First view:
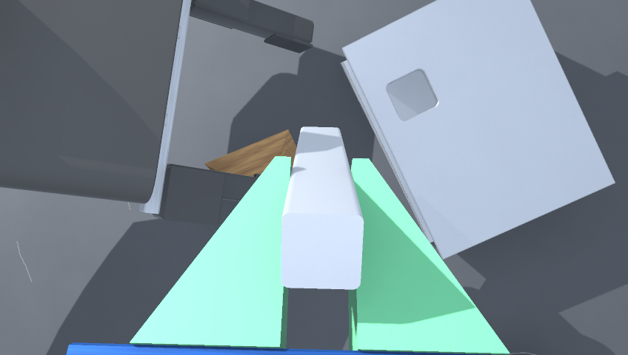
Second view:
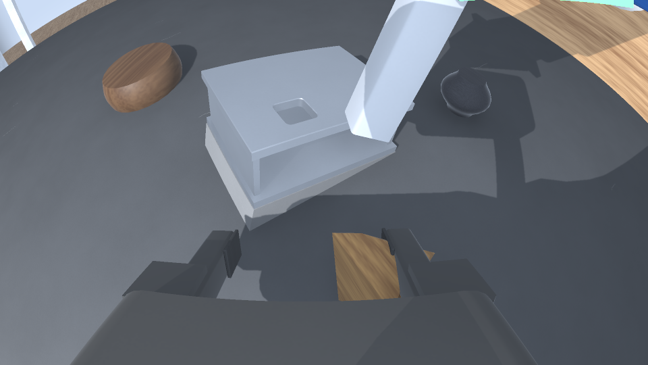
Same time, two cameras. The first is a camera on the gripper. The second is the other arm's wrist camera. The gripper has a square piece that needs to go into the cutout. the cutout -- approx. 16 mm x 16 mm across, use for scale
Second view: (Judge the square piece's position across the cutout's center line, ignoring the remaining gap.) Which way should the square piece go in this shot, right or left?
It should go left.
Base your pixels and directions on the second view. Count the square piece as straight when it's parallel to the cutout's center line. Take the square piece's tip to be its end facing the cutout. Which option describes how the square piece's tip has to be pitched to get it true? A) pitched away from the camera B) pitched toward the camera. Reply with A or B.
A
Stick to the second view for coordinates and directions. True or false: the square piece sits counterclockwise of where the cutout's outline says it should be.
False.
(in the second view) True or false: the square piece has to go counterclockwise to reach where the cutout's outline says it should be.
True.
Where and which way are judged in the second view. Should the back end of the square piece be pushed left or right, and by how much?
Left, 9.8°
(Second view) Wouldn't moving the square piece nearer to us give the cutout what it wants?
No
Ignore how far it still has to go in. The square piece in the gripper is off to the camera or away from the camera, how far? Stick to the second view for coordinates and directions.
To the camera, 28.6 mm.
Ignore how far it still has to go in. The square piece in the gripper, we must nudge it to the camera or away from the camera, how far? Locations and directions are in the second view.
Away from the camera, 28.6 mm.
